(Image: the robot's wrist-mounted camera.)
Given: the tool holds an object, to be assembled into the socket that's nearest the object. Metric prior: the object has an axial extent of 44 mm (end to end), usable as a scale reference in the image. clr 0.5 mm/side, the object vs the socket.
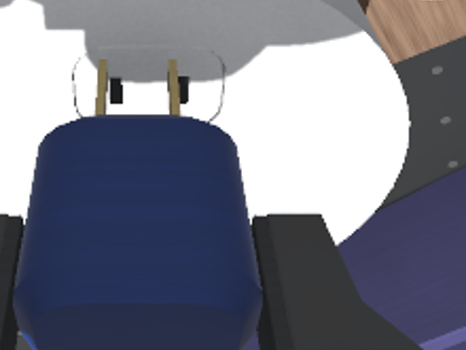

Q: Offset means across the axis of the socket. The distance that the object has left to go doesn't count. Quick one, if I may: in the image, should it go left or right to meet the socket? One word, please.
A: right
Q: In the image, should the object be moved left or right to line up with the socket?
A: Right
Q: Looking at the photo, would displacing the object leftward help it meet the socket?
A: No
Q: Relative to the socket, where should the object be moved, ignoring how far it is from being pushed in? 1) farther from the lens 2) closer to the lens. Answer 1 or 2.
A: 1
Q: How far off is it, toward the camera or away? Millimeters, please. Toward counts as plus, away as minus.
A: +5.6 mm
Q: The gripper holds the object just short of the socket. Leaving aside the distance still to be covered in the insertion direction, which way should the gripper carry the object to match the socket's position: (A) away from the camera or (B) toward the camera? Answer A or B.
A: A
